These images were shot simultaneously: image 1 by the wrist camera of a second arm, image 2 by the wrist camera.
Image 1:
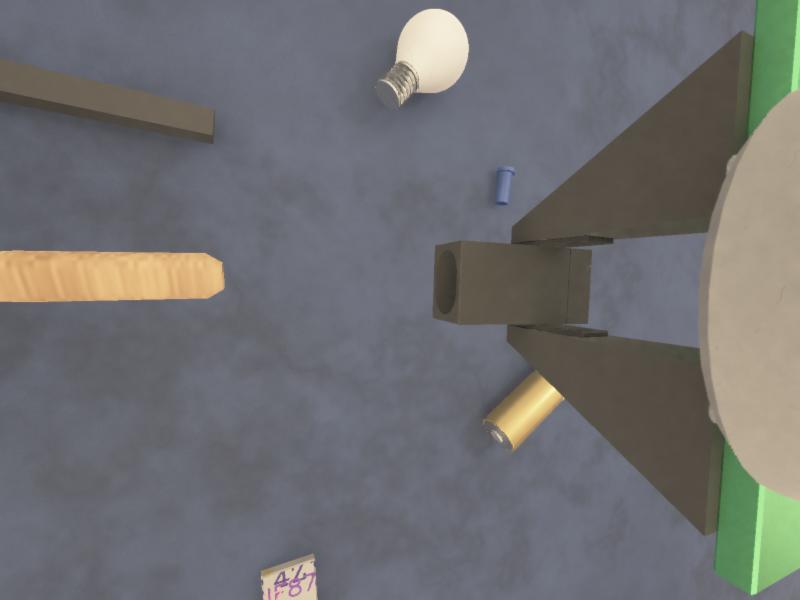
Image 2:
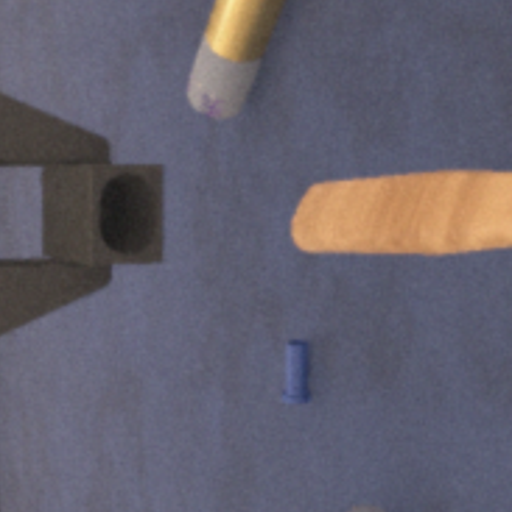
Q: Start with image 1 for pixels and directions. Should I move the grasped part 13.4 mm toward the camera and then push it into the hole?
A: Not yet. Tilt the grasped part's tail end 2 degrees up in the image, pivoting on its leading end. Roll it 27 degrees counterclockwise, as seen from its tail end. Then make that move, and slide it straight in.
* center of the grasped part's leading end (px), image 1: [223, 276]
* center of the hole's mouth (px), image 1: [445, 282]
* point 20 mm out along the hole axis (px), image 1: [378, 280]
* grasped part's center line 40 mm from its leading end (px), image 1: [35, 276]
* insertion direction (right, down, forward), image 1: [0.94, 0.01, 0.33]
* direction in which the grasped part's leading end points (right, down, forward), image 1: [0.94, -0.02, 0.33]
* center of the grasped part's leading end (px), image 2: [305, 217]
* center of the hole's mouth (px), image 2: [128, 214]
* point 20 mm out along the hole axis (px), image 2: [158, 216]
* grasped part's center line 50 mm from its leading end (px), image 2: [476, 210]
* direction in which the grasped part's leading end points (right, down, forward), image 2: [-0.43, 0.02, 0.90]
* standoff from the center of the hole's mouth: 59.3 mm
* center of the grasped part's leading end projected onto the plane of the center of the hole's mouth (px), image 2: [184, 212]
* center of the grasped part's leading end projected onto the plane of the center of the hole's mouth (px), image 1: [426, 282]
